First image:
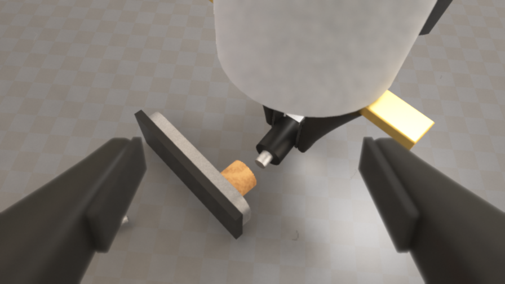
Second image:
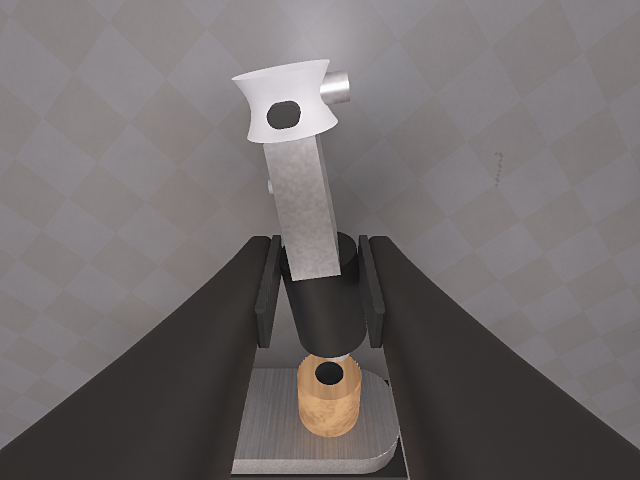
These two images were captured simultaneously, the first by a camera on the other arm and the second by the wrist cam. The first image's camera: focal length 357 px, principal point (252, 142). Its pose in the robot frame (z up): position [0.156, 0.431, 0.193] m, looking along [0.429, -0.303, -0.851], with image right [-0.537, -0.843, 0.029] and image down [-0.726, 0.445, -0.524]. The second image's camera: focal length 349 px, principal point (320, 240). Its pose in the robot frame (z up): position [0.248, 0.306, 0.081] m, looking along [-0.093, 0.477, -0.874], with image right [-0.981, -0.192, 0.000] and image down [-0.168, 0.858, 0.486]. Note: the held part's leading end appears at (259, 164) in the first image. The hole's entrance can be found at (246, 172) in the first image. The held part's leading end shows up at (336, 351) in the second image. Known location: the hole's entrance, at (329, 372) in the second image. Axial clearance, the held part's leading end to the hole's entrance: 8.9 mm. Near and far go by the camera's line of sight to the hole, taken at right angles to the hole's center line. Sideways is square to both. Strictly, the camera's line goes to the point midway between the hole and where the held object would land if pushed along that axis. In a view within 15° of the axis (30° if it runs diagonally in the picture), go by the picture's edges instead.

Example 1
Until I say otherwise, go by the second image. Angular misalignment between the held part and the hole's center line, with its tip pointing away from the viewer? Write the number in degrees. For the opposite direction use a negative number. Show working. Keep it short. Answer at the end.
If it were straight, the held part would be seen about 43° from end-on
It's seen about 41° from end-on
Its tail end leans 43 - 41 = 2° toward the viewer, so its tip points away from the viewer
So: 2
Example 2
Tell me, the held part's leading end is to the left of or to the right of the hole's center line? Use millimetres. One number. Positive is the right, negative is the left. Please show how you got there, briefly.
Tip at (336, 351), hole at (329, 372)
Gap along the axis ≈ 8.9 mm
Pushed straight in, it lands at (335, 374)
Its miss has a component of 6.6 px to the right
Scale that way ≈ 3.69 px/mm
Offset = 6.6 / 3.69 = 1.8 mm
So: 1.8
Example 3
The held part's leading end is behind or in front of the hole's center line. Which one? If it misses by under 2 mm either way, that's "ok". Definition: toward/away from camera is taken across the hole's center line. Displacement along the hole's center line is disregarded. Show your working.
The second image: tip at (336, 351), hole at (329, 372)
The first image: tip at (259, 164), hole at (246, 172)
Let g be the gap along the axis, d the offset away from the second image's camera, and s the offset to the right in the second image
s ≈ 1.8 mm
In the second image it looks 5.3 mm out along the axis: 0.64 g + 0.76 d - 0.01 s = 5.3
In the first image it looks 8.8 mm out along the axis: 0.95 g - 0.29 d + 0.12 s = 8.8
Solving: g = 8.9 mm, d = -0.5 mm
So: ok
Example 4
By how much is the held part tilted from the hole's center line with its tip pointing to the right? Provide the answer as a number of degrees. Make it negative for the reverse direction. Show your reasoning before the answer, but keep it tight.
Tip at (336, 351)
50 mm back along its center line: (300, 166)
If it were straight, that would be at (342, 160)
The difference has a component of 42.2 px to the left
At about 5.36 px/mm, that's 42.2 / 5.36 = 7.9 mm
Its tail end leans asin(7.9 / 50) = 9° that way, so its tip points to the right
So: 9
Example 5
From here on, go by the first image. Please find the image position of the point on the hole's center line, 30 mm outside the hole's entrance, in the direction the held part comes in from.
(283, 141)
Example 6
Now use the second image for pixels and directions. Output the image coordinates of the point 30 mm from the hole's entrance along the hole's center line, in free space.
(331, 283)
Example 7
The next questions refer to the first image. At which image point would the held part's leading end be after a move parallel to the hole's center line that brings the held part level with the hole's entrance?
(248, 174)
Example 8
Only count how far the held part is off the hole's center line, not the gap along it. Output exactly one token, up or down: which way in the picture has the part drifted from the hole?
down
